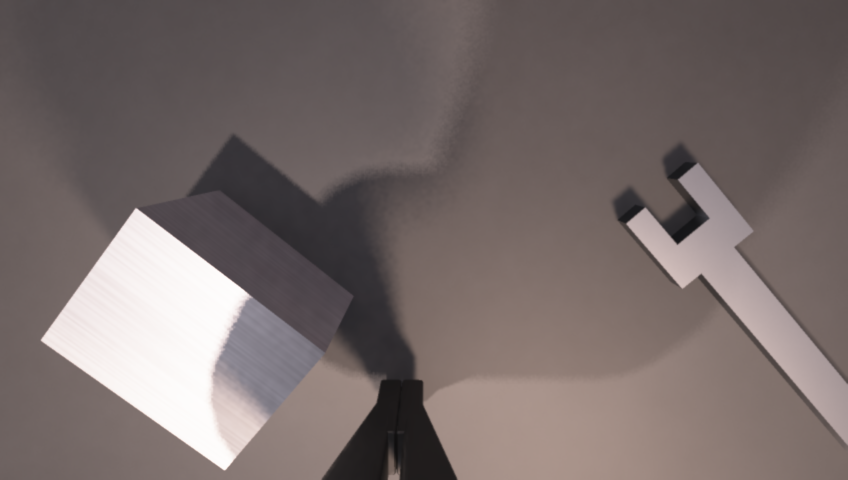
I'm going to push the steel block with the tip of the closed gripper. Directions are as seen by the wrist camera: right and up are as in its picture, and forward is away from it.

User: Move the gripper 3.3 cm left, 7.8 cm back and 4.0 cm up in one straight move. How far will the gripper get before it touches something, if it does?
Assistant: About 4.2 cm

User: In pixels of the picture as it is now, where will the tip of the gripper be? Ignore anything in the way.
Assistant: (232, 331)

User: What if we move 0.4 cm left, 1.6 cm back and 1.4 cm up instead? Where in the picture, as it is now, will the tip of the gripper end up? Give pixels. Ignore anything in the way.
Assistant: (387, 371)
